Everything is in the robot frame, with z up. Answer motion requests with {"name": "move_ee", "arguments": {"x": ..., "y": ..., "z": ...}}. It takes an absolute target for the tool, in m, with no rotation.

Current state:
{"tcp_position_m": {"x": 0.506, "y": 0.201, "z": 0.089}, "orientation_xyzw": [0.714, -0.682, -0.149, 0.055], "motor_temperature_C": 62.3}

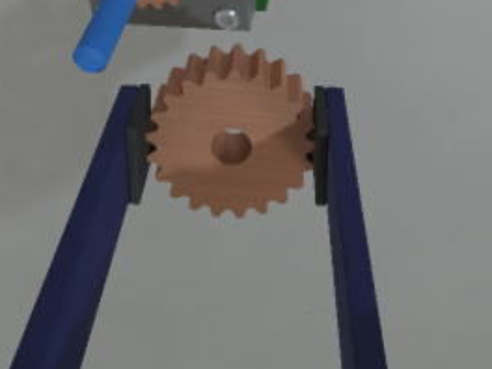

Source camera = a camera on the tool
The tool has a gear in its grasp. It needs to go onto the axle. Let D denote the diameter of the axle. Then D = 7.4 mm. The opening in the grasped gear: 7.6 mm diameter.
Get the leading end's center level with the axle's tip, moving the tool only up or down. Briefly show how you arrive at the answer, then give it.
Now at {"x": 0.506, "y": 0.201, "z": 0.089}
Move by {"x": 0.000, "y": 0.000, "z": -0.007}
x: 0.506 + 0.000 = 0.506
y: 0.201 + 0.000 = 0.201
z: 0.089 - 0.007 = 0.082
Final answer: {"name": "move_ee", "arguments": {"x": 0.506, "y": 0.201, "z": 0.082}}

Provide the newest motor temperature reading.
62.3 C
